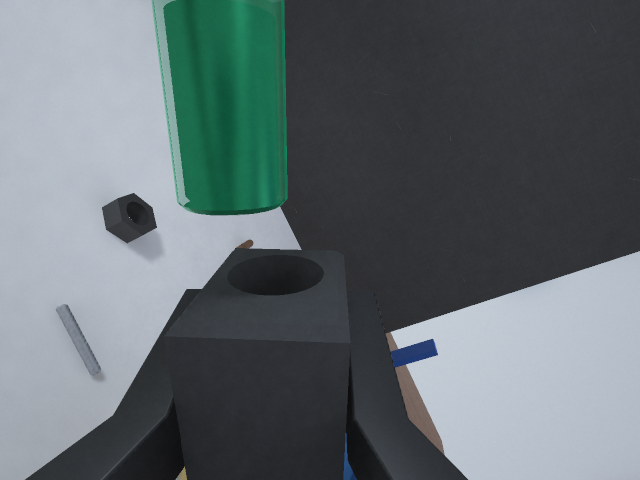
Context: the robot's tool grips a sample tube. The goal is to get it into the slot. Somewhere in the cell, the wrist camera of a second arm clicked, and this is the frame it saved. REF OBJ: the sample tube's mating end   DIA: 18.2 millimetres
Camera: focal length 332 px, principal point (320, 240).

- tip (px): (234, 203)
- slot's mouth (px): (276, 272)
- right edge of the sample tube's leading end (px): (282, 202)
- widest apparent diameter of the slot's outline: 96 px
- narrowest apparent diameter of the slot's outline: 40 px
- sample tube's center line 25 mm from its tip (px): (222, 36)
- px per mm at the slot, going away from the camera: 2.1
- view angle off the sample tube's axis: 77 degrees
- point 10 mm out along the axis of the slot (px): (274, 224)
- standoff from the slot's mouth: 15.1 mm
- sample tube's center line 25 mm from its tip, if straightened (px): (222, 36)
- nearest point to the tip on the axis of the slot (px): (274, 198)

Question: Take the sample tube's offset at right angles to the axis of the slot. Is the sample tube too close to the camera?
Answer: Yes.

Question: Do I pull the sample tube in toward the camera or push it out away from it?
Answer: Push it out away from the camera, 3.7 mm.
